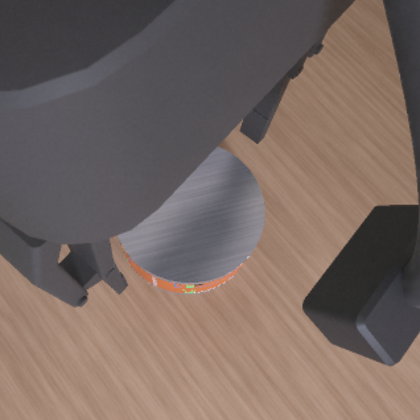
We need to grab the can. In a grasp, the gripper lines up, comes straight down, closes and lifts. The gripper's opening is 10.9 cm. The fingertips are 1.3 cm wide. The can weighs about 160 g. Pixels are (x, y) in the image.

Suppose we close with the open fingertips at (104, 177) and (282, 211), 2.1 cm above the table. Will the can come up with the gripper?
Yes.
